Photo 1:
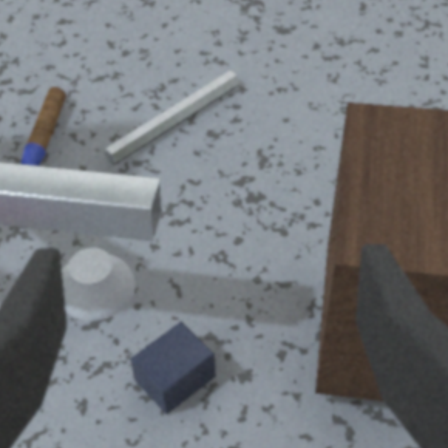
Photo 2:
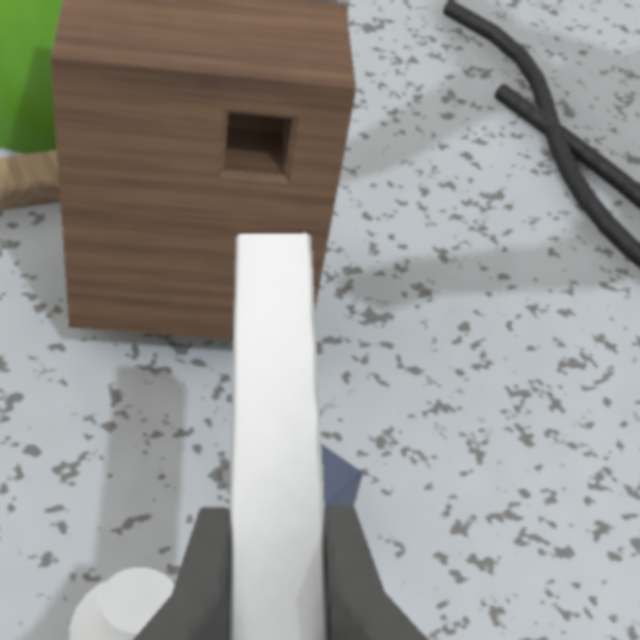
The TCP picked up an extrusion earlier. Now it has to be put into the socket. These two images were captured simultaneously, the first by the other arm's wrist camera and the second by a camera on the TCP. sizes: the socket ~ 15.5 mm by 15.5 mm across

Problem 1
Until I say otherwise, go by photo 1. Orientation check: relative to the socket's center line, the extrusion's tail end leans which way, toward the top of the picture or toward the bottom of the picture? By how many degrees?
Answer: Up, 1°
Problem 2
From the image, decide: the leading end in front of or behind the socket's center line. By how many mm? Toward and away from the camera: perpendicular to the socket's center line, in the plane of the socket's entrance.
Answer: In front, 9.4 mm
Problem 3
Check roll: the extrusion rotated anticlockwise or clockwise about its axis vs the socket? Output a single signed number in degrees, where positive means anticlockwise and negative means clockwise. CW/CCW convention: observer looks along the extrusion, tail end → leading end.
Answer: 7
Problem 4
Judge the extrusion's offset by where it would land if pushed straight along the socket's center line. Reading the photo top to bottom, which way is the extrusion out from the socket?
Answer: Toward the top
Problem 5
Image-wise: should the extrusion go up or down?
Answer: Down
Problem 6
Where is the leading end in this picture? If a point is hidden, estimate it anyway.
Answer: [156, 210]
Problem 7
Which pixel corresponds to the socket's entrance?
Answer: [333, 244]
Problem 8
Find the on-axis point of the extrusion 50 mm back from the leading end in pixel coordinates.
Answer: [7, 194]
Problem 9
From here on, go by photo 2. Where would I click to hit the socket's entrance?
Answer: [257, 147]
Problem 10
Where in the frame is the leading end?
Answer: [273, 265]
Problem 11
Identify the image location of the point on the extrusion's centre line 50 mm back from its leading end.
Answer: [276, 449]
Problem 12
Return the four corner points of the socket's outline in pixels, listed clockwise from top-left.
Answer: [228, 115], [292, 121], [284, 178], [223, 172]
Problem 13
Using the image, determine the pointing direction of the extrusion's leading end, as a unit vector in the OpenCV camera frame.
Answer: [-0.01, -0.81, 0.59]
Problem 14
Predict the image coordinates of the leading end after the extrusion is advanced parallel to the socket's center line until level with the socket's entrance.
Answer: [269, 108]
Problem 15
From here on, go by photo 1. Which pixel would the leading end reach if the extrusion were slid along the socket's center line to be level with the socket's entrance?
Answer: [336, 227]
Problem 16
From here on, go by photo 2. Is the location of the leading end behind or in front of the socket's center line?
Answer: In front
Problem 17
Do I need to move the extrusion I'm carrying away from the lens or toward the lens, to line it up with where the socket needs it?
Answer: I need to move it away from the lens.
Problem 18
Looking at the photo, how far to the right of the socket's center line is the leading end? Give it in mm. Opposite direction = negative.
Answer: 3.1
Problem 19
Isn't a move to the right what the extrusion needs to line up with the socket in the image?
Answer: No
